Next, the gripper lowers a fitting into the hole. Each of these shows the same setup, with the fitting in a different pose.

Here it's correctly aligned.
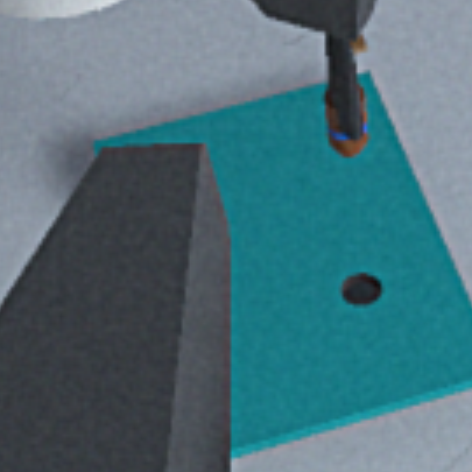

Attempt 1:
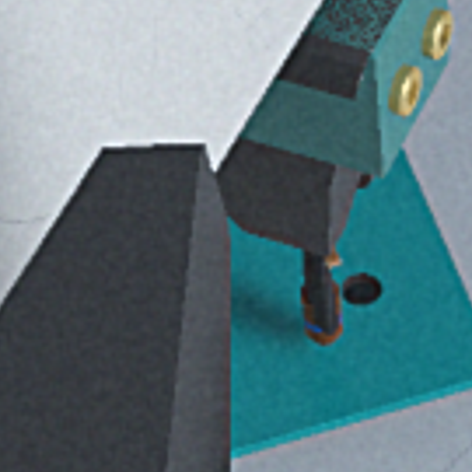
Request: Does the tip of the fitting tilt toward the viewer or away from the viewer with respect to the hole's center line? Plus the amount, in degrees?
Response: 0.0°

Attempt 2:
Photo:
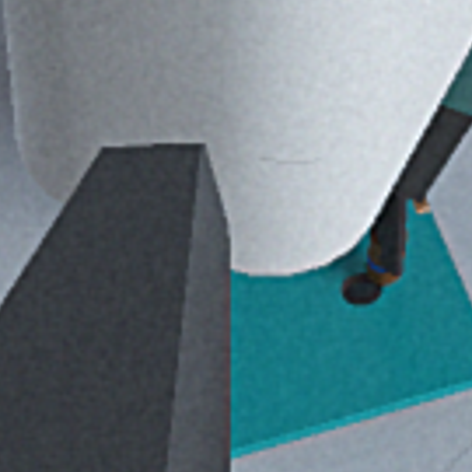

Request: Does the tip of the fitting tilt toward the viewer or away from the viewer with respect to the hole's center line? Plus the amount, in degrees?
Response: away, 2.4°
